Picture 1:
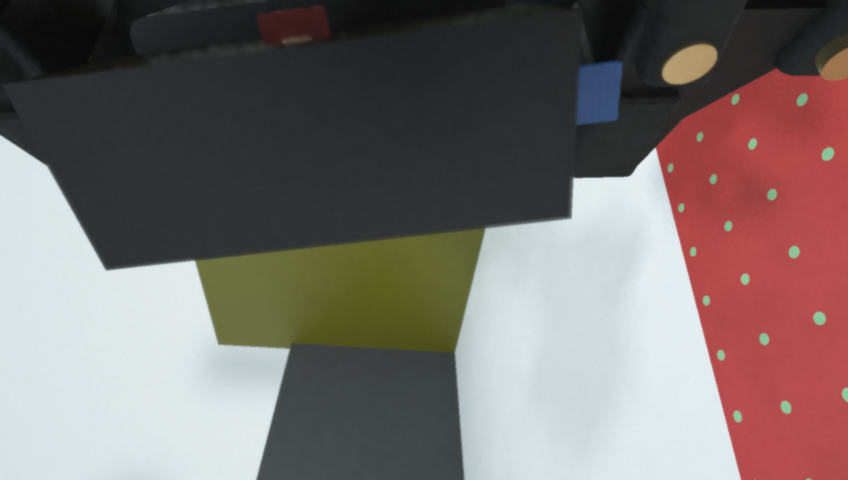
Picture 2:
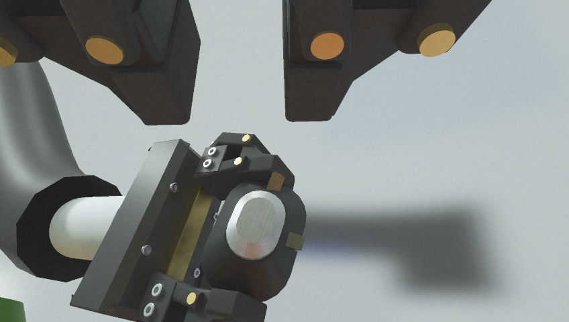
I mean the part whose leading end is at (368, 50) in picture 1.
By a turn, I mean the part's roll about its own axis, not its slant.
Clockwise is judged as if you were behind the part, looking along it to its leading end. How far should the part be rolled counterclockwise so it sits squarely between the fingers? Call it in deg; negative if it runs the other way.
-6
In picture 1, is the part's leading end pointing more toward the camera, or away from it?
Away
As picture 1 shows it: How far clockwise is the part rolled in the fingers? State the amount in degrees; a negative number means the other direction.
-6
